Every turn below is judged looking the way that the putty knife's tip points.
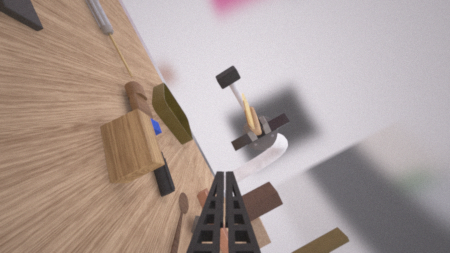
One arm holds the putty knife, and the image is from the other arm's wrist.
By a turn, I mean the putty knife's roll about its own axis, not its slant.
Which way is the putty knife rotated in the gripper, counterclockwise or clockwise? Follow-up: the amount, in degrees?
Counterclockwise, 15°

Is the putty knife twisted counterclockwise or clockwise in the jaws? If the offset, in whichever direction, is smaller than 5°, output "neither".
Counterclockwise
